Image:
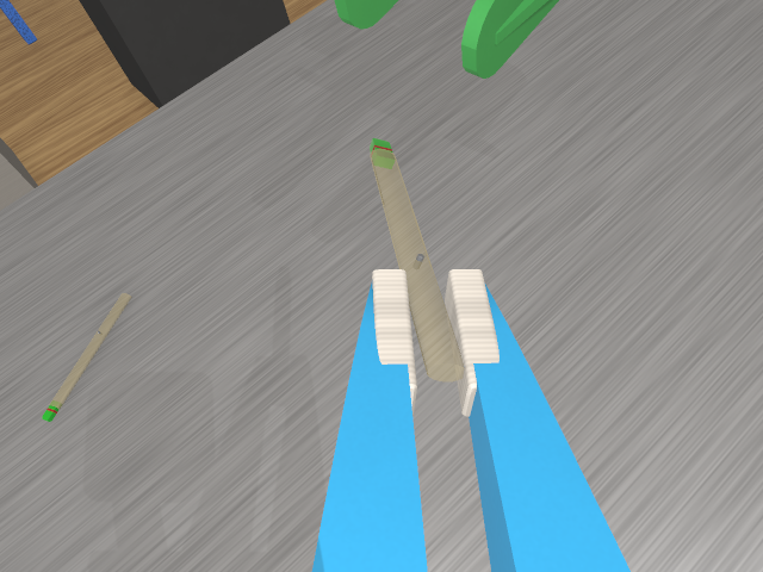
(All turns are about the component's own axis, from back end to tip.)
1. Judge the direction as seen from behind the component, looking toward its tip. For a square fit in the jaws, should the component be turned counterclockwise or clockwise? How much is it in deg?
Counterclockwise, 17°
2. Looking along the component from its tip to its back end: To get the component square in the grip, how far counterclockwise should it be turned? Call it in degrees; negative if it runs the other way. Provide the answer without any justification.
-17
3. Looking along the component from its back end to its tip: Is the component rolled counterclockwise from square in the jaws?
No
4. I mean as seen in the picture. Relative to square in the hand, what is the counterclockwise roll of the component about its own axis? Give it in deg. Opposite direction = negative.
-17
